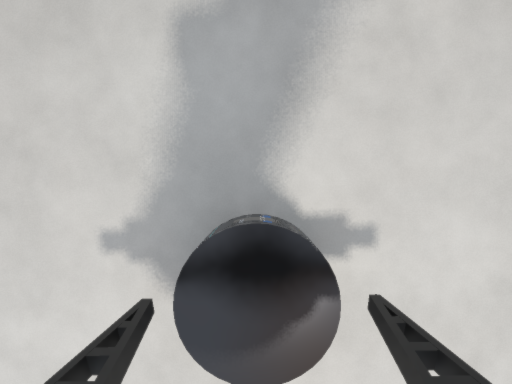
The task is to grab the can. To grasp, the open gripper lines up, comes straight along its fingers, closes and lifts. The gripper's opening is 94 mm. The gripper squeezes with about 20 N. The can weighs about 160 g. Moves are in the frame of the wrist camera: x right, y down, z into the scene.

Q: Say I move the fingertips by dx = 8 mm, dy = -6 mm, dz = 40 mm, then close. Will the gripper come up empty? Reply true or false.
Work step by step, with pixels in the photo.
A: Open fingertips: [194, 266] and [353, 263]
Their height above the table: 12 mm
Way in: a finger hits the can at [183, 300].
Answer: true

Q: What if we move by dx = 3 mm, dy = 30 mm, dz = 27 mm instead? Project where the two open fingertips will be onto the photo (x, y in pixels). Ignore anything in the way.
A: [178, 340] and [352, 337]
